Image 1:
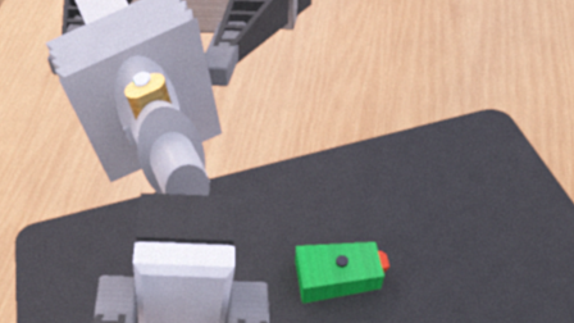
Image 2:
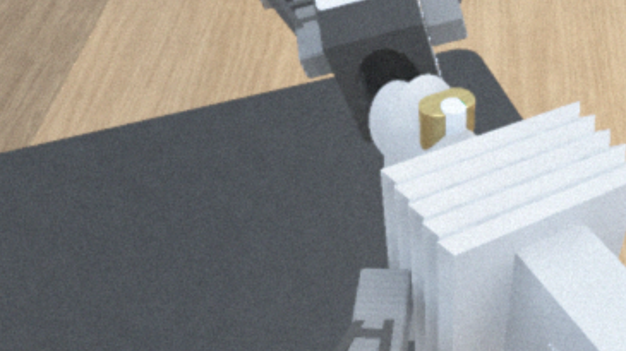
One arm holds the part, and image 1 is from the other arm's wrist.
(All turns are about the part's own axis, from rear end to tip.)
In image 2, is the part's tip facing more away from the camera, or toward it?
away

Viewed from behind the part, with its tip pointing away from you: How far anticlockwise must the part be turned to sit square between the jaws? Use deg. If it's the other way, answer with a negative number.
+5

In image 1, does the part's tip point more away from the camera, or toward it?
toward

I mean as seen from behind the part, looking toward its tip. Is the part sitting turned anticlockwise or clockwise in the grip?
clockwise
